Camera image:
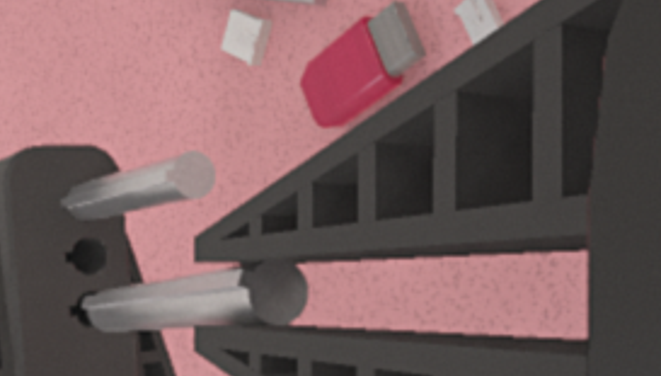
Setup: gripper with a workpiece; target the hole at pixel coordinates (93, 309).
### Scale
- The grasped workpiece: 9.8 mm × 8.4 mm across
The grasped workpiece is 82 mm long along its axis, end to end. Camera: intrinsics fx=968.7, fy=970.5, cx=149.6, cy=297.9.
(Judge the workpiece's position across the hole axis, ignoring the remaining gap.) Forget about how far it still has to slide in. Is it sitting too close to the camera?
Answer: Yes
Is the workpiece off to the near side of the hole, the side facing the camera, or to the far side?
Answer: near
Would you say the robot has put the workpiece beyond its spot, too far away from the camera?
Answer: No
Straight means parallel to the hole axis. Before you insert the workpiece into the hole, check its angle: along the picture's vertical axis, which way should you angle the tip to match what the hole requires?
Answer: Up
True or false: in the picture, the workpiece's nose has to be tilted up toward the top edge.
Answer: True
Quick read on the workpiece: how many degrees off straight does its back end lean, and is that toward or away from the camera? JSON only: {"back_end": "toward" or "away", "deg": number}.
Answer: {"back_end": "toward", "deg": 6}
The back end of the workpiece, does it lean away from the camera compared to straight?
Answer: No
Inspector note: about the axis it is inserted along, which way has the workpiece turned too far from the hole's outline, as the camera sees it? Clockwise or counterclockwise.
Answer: clockwise
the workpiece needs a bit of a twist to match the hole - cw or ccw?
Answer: ccw
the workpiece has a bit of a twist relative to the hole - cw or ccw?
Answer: cw
